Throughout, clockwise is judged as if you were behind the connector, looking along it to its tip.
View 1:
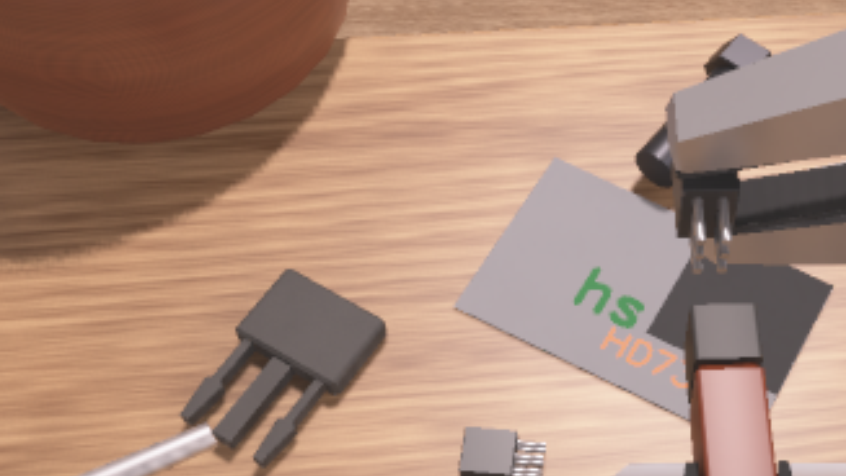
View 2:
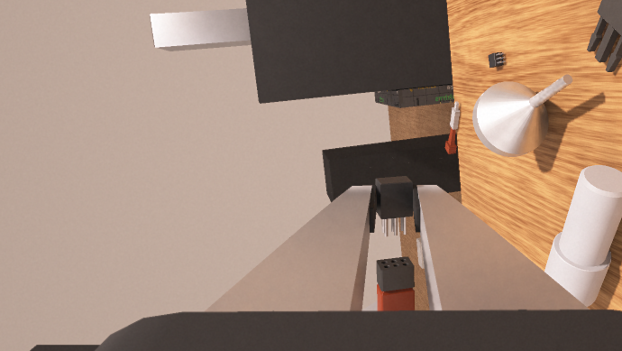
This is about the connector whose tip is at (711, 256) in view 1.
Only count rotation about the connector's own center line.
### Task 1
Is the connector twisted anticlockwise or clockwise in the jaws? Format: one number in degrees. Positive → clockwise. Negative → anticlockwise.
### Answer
-14
